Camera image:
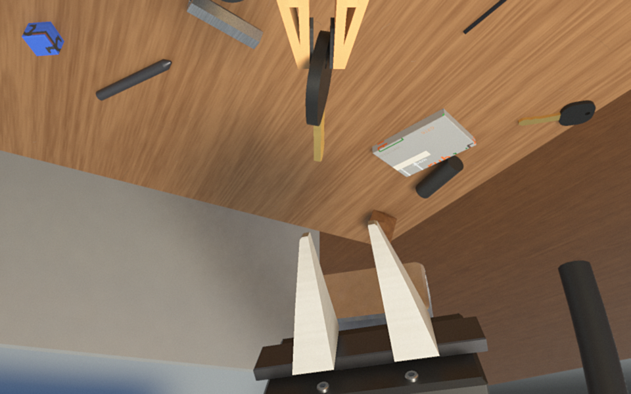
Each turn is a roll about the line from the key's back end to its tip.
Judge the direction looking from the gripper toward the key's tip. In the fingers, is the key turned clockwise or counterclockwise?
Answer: Clockwise

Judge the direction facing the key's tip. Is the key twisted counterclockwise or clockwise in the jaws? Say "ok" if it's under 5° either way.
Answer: Counterclockwise

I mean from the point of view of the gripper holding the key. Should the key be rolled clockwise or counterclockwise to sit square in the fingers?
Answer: Counterclockwise

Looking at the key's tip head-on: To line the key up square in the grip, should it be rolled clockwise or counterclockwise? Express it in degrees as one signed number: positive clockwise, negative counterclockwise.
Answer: 11.6
